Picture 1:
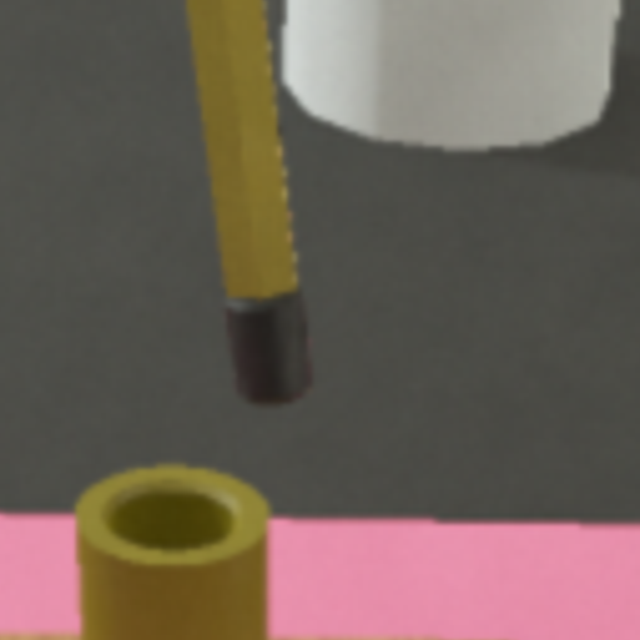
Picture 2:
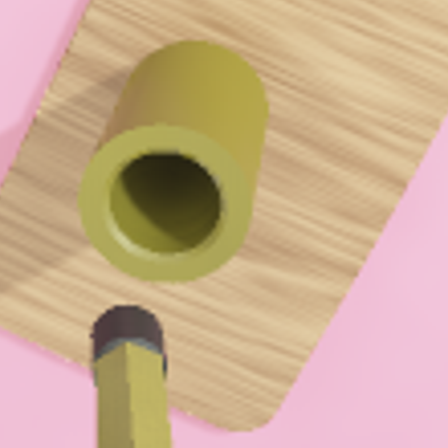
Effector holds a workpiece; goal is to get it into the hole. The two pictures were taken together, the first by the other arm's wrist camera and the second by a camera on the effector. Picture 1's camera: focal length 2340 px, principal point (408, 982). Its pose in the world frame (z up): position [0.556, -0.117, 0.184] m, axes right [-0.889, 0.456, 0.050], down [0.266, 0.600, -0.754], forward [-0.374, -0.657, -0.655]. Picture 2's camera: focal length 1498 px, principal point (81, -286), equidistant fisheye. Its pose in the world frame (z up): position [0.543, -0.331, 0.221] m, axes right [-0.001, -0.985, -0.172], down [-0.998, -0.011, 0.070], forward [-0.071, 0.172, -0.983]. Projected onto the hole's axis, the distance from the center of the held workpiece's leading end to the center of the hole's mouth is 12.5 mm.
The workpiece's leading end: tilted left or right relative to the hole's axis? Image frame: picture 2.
left
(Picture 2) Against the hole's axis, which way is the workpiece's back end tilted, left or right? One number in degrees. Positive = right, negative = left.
9
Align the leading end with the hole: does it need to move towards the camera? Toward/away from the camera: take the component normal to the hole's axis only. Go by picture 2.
yes
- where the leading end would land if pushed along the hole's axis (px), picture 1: (274, 506)
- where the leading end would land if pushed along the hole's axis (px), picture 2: (142, 285)
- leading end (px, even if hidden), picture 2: (126, 333)
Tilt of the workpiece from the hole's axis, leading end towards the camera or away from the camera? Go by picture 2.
away
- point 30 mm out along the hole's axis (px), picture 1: (167, 230)
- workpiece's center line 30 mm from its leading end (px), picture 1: (235, 81)
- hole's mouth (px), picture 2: (164, 206)
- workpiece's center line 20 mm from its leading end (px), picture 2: (132, 414)
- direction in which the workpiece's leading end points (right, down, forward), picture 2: [0.00, 0.00, 1.00]
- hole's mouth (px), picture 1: (172, 514)
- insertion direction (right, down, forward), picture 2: [0.17, -0.07, 0.98]
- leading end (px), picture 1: (275, 395)
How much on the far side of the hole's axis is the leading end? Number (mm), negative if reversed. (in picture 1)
1.9
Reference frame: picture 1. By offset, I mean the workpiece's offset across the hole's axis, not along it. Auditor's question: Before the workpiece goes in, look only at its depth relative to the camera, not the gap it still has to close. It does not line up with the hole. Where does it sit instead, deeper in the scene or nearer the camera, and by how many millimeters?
Deeper in the scene, 1.9 mm
